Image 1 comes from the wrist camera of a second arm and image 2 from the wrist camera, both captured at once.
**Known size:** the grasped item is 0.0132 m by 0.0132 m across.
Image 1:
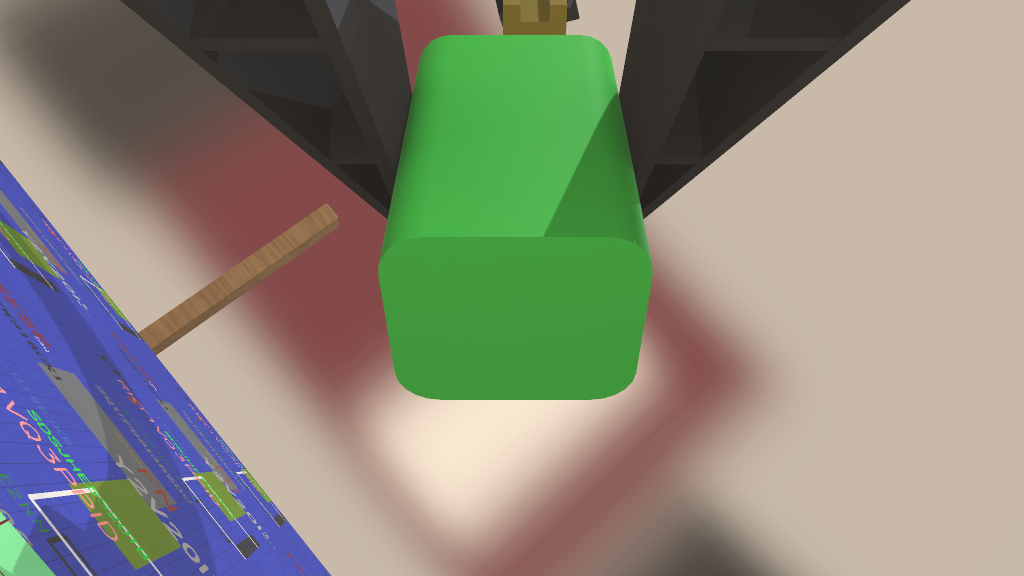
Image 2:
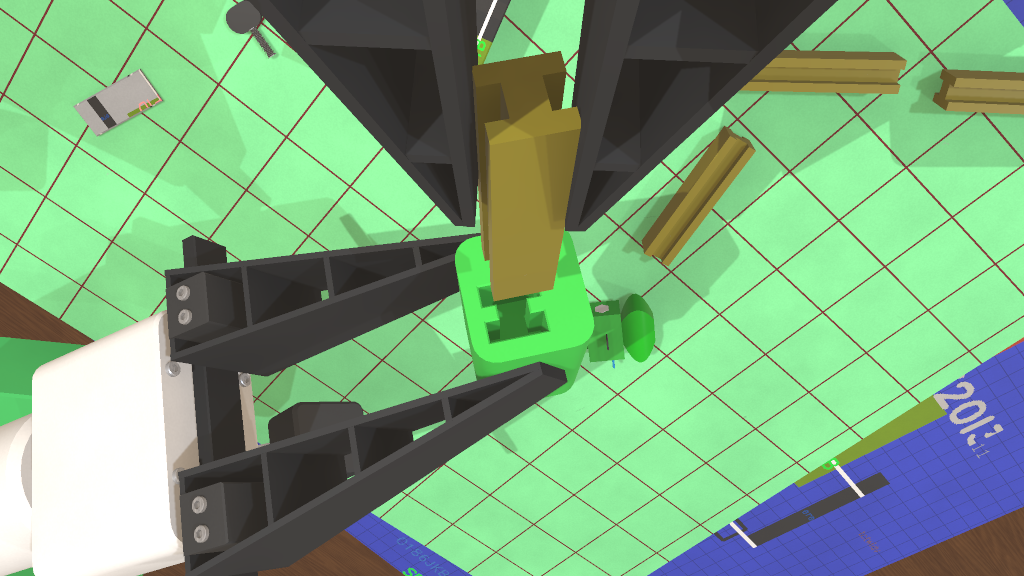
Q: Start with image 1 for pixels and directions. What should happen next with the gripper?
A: It's lined up and straight, so guide it straight in.
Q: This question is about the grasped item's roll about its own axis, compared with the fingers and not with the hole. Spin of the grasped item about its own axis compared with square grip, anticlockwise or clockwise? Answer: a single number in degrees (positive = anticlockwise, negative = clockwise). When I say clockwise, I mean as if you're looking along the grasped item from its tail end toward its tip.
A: 15
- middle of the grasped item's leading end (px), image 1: [534, 35]
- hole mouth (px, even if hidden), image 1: [538, 97]
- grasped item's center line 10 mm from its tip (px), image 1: [533, 16]
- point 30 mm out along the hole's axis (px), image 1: [535, 26]
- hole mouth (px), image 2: [513, 308]
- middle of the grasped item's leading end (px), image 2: [516, 267]
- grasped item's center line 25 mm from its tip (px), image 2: [519, 217]
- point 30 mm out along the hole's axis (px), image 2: [514, 263]
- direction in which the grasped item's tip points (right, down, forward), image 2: [-0.02, 0.35, 0.94]
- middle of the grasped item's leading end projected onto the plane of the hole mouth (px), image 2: [515, 307]
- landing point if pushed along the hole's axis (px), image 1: [537, 100]
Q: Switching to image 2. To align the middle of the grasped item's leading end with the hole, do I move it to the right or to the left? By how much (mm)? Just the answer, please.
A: 1 mm left
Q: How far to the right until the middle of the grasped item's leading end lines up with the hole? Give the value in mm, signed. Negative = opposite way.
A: -1
